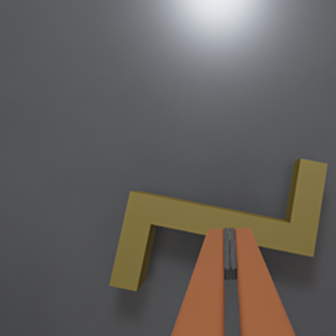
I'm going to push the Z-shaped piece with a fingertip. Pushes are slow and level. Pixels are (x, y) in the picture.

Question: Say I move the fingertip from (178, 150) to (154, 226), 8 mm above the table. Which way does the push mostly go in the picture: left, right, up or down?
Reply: down

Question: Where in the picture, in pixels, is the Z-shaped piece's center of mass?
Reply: (220, 221)

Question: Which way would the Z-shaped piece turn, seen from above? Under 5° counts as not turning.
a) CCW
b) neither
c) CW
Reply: a
